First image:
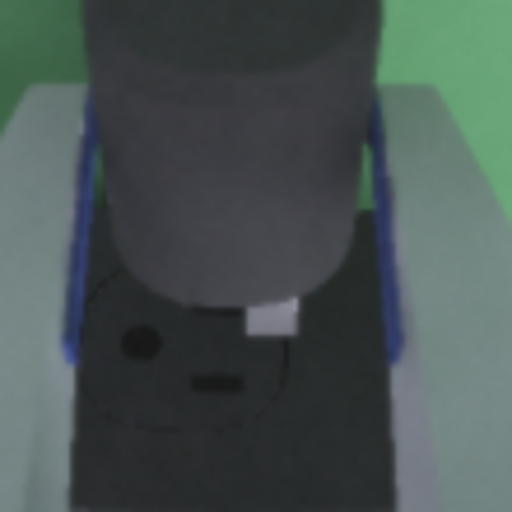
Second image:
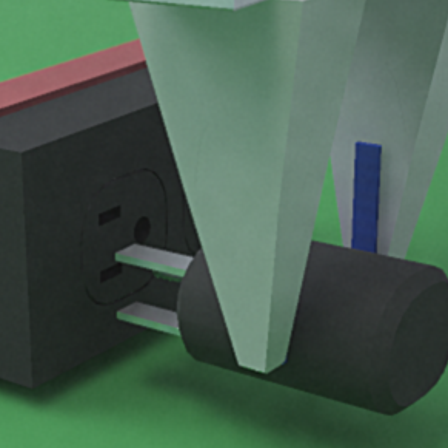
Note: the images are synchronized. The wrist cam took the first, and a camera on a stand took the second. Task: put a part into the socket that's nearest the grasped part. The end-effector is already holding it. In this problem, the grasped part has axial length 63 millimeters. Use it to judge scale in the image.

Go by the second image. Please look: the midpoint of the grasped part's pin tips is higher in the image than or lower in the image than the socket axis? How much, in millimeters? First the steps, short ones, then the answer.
Tip at (139, 273), socket at (125, 237)
Gap along the axis ≈ 9.2 mm
Pushed straight in, it lands at (105, 264)
Its miss has a component of 31.4 px toward the bottom of the picture
Scale that way ≈ 4.74 px/mm
Offset = 31.4 / 4.74 = 6.6 mm
So: Lower, 6.6 mm
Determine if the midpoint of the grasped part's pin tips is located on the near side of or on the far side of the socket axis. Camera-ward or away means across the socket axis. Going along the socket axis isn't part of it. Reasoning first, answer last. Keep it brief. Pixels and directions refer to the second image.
The second image: tip at (139, 273), socket at (125, 237)
The first image: tip at (232, 292), socket at (182, 344)
Let g be the gap along the axis, d the offset away from the second image's camera, and s the offset downward in the second image
s ≈ 6.6 mm
In the second image it looks 4.6 mm out along the axis: 0.81 g + 0.58 d - 0.01 s = 4.6
In the first image it looks 7.5 mm across the axis (right is positive): -0.86 d + 0.51 s = 7.5
Solving: g = 9.2 mm, d = -4.8 mm
So: Near side
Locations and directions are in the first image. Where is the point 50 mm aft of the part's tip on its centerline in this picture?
(232, 72)
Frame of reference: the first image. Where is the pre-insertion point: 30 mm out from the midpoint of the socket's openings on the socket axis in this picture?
(174, 242)
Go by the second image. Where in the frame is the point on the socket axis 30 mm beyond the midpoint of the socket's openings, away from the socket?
(245, 264)
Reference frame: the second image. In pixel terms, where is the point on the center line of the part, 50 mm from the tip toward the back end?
(358, 327)
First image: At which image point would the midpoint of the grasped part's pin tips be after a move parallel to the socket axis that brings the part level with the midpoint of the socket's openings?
(232, 321)
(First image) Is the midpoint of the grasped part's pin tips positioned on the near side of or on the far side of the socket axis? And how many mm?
Far side, 3.6 mm
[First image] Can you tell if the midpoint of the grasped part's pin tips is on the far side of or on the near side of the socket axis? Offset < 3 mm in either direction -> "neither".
Far side
